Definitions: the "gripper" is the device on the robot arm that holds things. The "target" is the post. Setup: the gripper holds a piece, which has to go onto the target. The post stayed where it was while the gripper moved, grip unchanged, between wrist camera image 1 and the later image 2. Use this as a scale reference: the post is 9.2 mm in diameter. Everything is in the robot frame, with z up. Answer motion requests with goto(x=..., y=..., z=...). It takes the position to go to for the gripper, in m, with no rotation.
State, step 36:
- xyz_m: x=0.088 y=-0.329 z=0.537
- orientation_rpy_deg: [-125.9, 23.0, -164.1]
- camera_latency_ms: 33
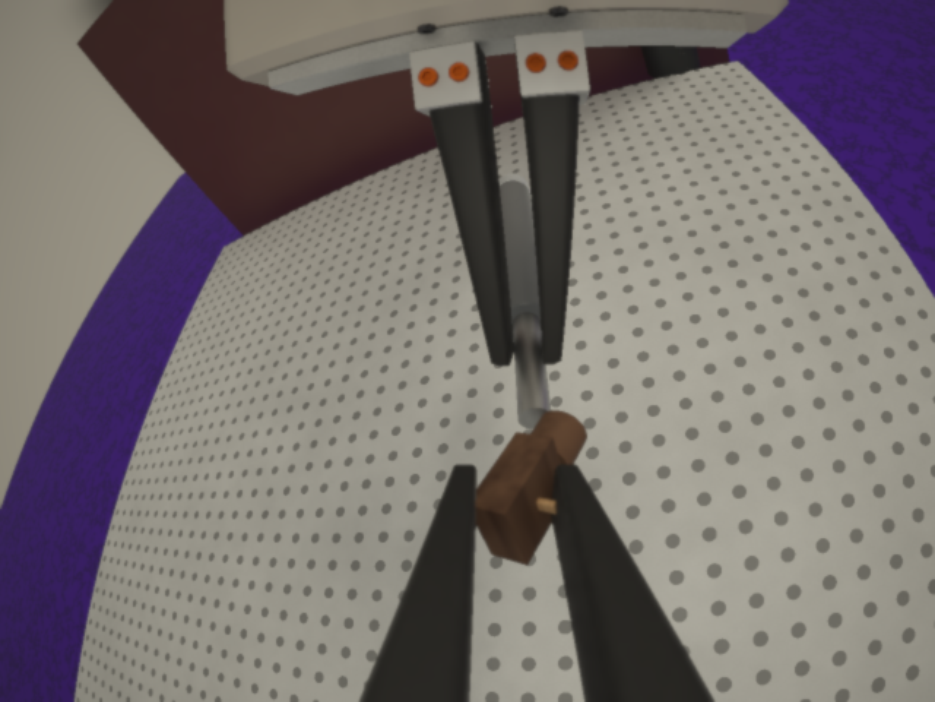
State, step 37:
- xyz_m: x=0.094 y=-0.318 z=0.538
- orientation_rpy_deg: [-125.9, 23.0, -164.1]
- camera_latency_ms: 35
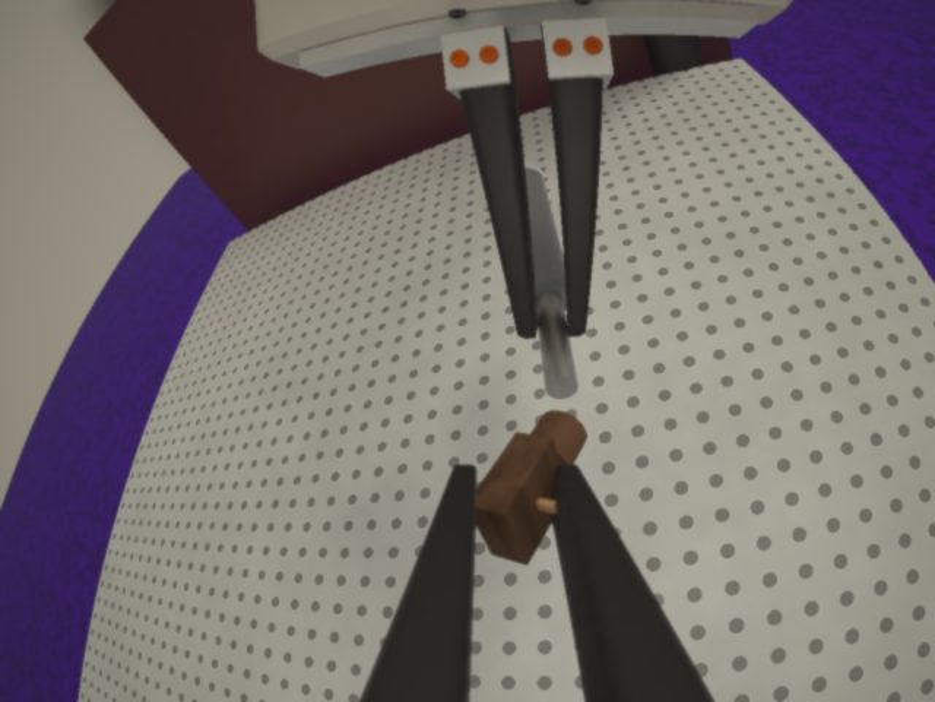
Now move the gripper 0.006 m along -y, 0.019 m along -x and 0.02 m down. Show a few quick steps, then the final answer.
Now at x=0.094 y=-0.318 z=0.538
Move by x=-0.019 y=-0.006 z=-0.020
x: 0.094 - 0.019 = 0.075
y: -0.318 - 0.006 = -0.324
z: 0.538 - 0.020 = 0.518
Answer: goto(x=0.075, y=-0.324, z=0.518)
